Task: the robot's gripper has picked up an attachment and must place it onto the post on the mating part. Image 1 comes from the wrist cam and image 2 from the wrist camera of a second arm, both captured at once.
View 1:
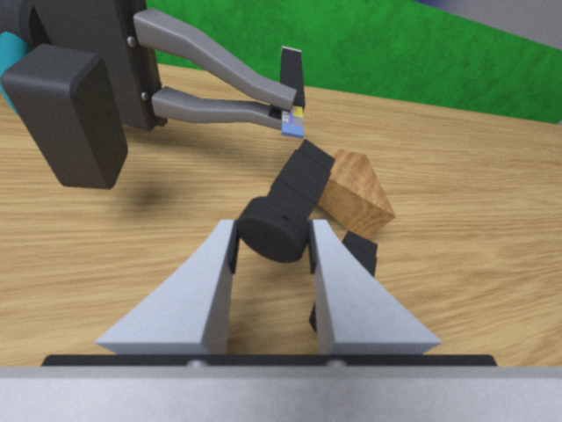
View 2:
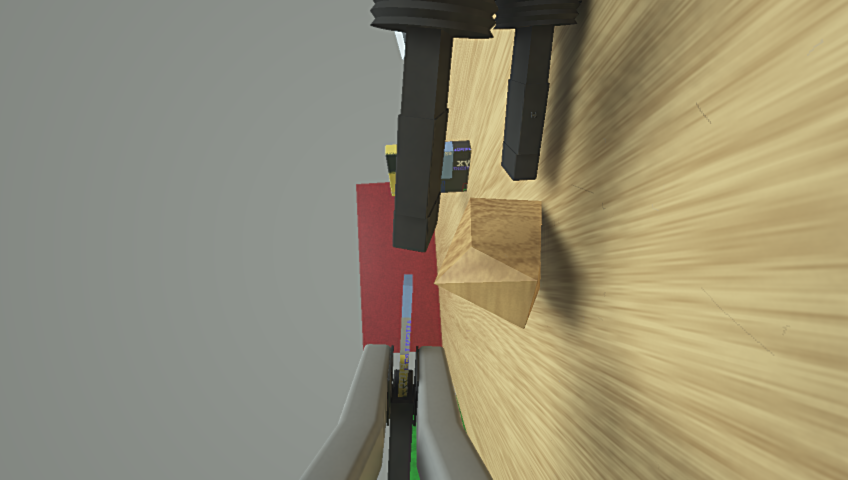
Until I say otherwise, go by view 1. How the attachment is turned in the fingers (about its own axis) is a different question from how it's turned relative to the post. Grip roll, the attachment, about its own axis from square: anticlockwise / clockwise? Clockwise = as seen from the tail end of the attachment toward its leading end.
clockwise

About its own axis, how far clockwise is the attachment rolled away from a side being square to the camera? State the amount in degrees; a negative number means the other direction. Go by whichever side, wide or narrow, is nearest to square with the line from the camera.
6.1

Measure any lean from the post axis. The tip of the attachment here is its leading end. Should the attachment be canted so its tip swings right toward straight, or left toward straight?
Left

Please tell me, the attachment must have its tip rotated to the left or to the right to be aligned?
To the left.

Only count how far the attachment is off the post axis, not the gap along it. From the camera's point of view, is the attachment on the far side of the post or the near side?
The far side

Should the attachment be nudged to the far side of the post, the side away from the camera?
No

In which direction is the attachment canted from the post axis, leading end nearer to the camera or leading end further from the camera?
further

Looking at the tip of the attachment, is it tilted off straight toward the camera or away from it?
Away

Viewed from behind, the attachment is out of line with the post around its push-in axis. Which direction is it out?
Clockwise

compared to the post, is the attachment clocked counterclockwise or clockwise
clockwise
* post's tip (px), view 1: (292, 135)
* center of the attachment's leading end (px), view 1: (316, 154)
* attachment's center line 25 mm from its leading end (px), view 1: (302, 179)
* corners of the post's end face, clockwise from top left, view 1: (282, 131), (304, 135), (303, 139), (281, 135)
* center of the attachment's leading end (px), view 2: (416, 234)
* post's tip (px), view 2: (408, 279)
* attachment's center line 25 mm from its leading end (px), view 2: (422, 160)
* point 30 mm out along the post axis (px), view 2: (413, 176)
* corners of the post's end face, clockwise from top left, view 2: (404, 274), (412, 274), (412, 285), (403, 285)
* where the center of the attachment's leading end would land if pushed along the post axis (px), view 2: (414, 269)
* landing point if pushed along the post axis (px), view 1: (314, 142)

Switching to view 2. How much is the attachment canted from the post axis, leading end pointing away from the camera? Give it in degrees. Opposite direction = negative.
22.6
